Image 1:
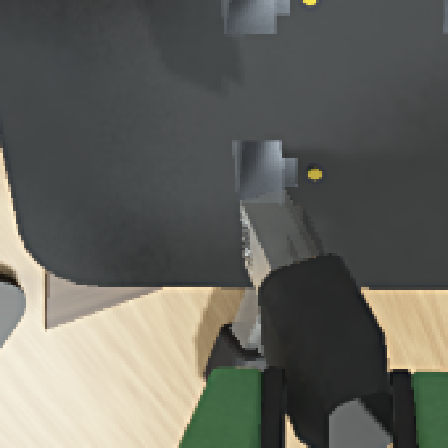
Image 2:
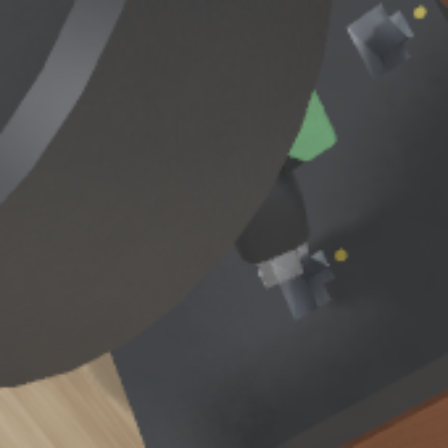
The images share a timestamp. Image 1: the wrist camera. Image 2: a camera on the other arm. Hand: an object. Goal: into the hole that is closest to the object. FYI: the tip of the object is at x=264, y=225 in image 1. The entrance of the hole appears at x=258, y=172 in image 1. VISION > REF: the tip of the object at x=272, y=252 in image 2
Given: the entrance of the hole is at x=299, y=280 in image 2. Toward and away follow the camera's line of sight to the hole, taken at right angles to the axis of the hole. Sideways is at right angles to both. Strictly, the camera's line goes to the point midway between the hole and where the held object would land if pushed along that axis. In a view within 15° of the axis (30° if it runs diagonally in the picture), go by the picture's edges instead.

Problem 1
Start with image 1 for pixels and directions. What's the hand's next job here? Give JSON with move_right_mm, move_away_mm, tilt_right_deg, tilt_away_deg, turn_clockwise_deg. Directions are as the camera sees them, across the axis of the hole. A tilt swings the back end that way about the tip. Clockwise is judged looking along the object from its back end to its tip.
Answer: {"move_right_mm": -1.4, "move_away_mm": 1.6, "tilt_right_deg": -22, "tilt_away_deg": 3, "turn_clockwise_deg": 0}
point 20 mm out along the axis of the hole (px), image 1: x=250, y=275
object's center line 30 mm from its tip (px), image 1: x=349, y=405
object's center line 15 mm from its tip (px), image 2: x=261, y=212
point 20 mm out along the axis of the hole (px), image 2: x=246, y=254
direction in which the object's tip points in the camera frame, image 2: [0.23, 0.38, 0.90]
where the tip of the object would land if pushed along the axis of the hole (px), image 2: x=304, y=269
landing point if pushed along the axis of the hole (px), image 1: x=268, y=165
